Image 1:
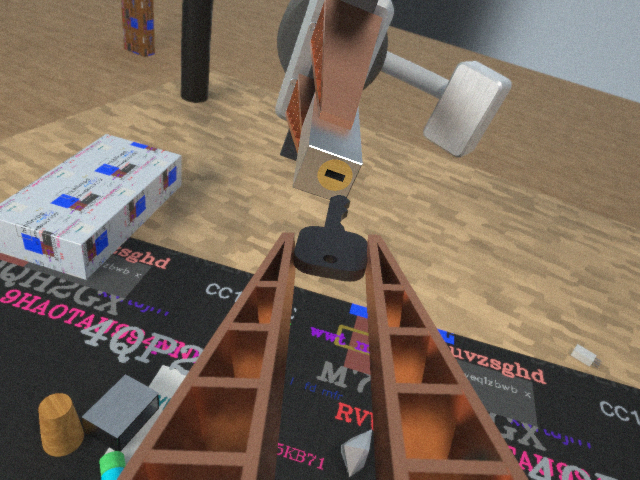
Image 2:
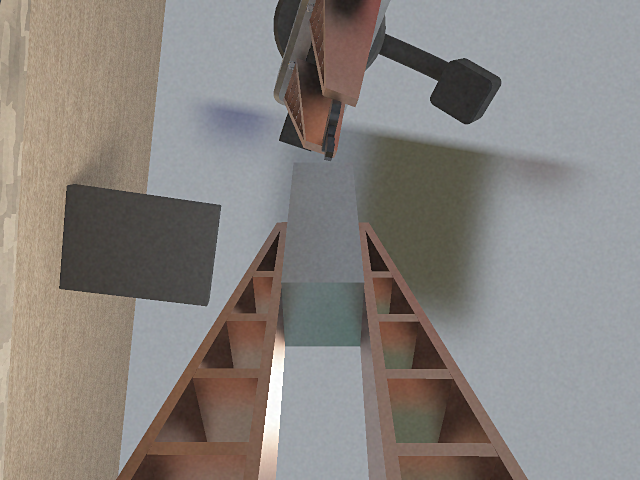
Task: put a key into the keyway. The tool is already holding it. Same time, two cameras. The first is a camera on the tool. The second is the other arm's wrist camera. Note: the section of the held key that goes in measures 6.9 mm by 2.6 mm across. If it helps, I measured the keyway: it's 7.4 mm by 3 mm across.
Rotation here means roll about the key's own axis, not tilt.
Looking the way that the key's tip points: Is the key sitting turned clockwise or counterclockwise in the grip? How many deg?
clockwise, 8 degrees
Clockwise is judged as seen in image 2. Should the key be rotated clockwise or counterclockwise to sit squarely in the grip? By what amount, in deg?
clockwise, 8 degrees
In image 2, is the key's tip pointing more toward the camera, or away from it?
toward
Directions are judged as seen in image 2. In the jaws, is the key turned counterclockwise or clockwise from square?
counterclockwise
